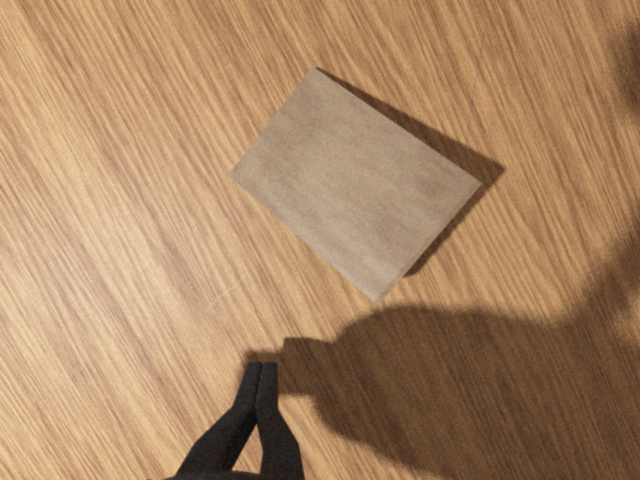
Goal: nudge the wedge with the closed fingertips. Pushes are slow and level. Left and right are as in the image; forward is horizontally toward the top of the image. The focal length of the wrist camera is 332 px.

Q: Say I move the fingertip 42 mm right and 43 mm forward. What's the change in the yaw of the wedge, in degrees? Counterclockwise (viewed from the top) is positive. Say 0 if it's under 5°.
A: 15

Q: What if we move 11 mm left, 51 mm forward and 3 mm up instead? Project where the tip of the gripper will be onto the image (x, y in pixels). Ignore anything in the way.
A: (228, 245)

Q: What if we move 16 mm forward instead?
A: (262, 333)

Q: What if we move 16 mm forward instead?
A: (262, 333)

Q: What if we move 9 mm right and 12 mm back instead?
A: (286, 401)
